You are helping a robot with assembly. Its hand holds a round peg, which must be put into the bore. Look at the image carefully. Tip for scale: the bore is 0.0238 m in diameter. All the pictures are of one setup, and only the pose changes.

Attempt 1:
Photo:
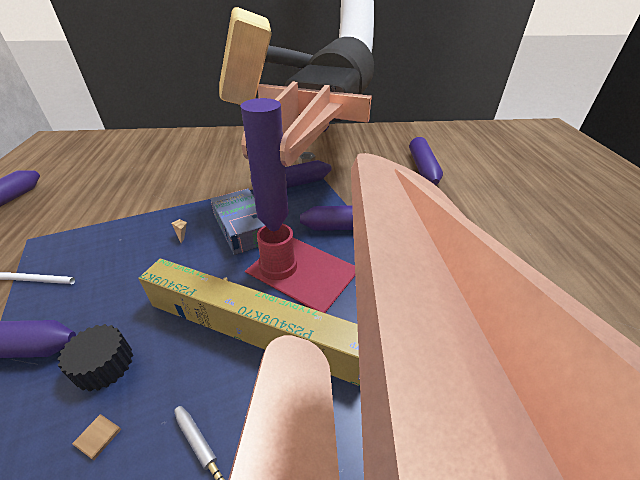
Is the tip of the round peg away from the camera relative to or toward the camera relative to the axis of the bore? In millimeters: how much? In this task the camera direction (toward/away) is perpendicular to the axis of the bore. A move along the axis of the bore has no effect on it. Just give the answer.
0.0 mm
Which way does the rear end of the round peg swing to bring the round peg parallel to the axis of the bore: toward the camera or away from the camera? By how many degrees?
0°
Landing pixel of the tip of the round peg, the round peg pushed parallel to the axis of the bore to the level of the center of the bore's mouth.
[274, 233]
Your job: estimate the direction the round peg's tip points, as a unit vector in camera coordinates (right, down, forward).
[0.00, 0.76, 0.65]

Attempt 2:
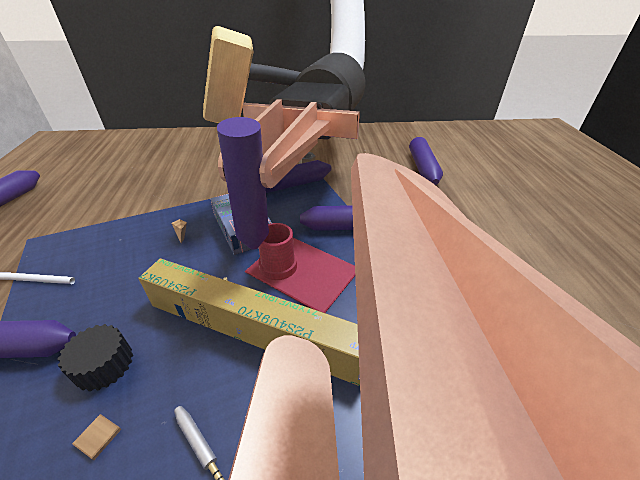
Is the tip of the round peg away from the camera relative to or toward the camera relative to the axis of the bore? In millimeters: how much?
Toward, 13.0 mm
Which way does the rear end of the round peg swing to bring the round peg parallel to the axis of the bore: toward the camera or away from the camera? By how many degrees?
Away, 4°
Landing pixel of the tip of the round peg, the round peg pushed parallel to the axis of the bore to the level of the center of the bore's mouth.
[254, 247]
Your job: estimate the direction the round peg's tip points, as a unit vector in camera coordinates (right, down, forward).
[-0.05, 0.71, 0.70]

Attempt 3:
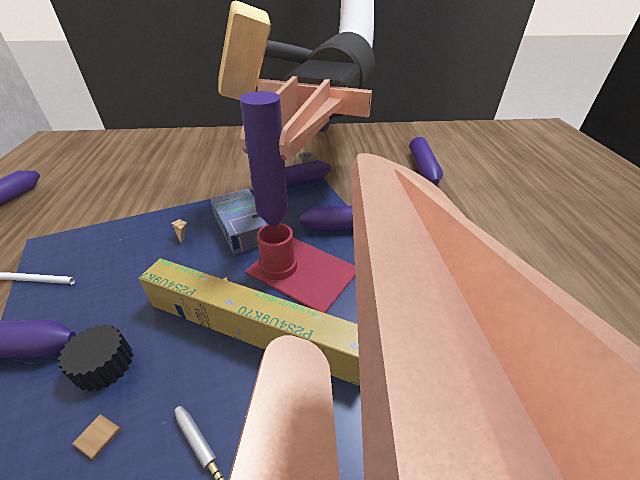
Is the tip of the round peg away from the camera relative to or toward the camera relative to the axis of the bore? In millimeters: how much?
0.0 mm
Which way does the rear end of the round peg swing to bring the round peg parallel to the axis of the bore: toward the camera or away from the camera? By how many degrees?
0°
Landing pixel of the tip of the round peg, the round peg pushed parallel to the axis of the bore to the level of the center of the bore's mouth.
[274, 233]
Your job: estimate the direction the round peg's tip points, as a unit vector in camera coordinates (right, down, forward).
[0.00, 0.76, 0.65]

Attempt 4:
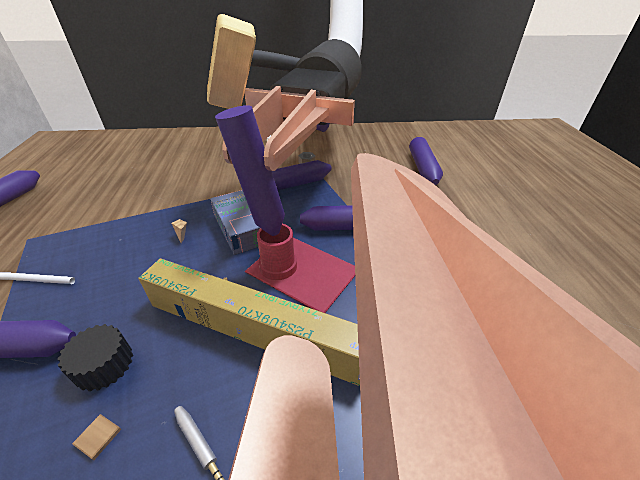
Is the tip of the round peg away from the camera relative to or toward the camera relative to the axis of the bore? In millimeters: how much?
Toward, 0.1 mm
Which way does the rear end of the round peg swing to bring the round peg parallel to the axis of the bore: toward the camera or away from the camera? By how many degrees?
Toward, 6°
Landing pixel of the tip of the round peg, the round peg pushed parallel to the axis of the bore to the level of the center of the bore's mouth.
[274, 233]
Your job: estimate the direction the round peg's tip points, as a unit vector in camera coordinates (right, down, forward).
[0.19, 0.79, 0.59]

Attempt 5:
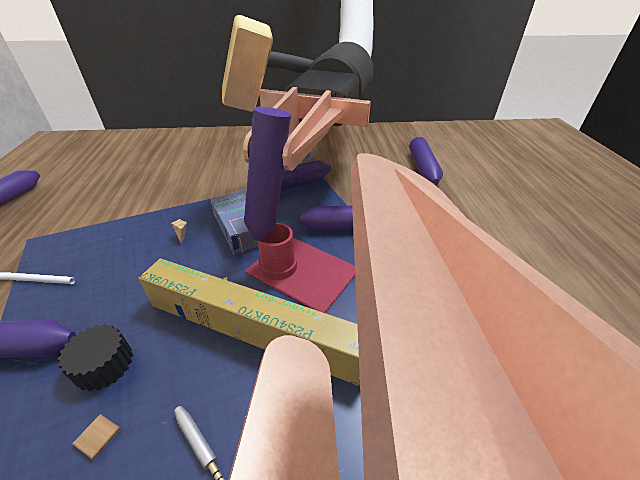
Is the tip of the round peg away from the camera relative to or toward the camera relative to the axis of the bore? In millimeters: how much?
Toward, 4.6 mm
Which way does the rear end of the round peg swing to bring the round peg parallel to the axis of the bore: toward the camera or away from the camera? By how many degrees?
Toward, 7°
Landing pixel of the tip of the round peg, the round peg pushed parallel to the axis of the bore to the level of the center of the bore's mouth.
[258, 239]
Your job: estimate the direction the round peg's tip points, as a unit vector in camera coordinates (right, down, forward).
[-0.19, 0.84, 0.51]

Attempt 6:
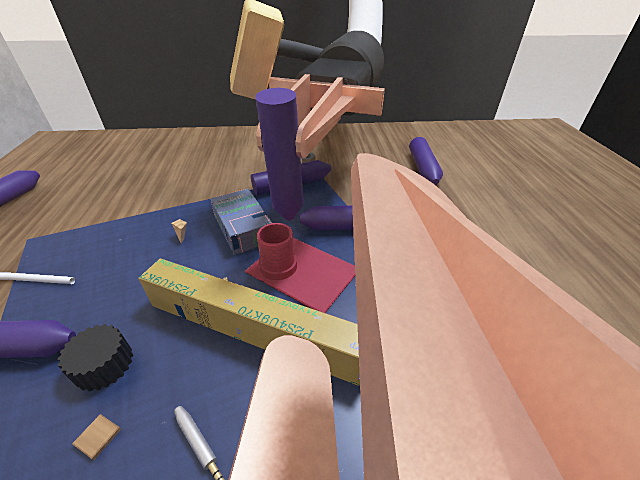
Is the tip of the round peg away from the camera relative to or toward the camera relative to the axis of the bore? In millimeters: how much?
Away, 4.5 mm
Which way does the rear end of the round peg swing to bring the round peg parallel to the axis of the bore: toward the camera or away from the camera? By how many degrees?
Away, 4°
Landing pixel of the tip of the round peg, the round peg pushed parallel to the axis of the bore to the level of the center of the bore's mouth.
[290, 228]
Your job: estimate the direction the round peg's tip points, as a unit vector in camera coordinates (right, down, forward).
[0.02, 0.70, 0.71]

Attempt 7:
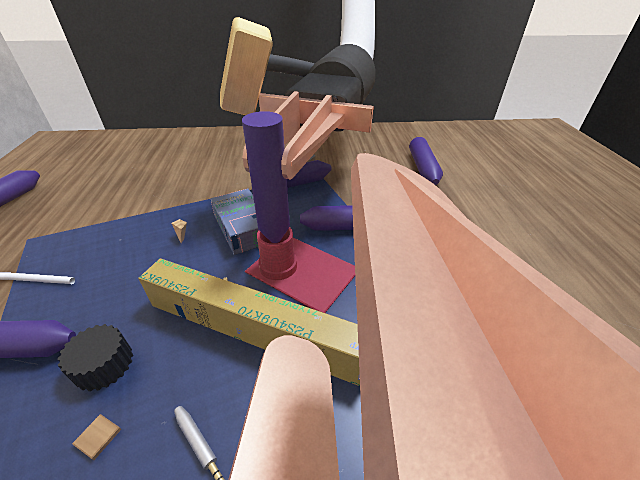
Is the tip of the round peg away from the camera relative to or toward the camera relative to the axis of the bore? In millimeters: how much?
Toward, 7.7 mm
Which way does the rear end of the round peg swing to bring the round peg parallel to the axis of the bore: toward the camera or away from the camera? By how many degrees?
0°
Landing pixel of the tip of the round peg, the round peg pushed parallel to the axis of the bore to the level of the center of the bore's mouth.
[275, 239]
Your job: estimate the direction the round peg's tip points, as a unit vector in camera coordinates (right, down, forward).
[0.00, 0.76, 0.65]

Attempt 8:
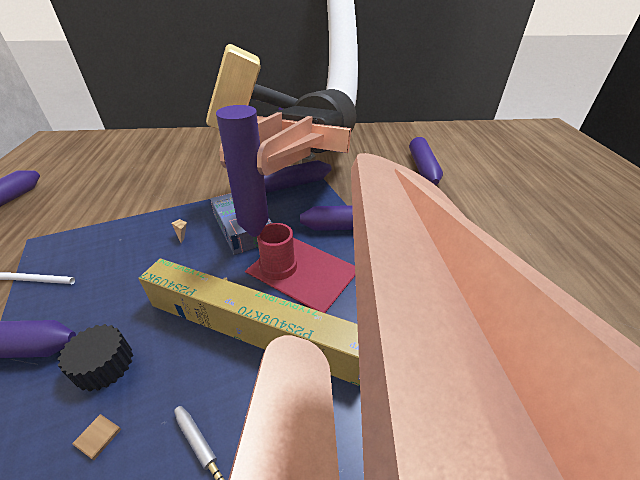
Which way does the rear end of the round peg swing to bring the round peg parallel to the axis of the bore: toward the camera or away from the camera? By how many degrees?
0°
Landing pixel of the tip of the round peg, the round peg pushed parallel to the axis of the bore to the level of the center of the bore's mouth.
[255, 235]
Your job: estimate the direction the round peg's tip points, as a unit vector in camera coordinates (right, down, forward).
[-0.01, 0.76, 0.65]
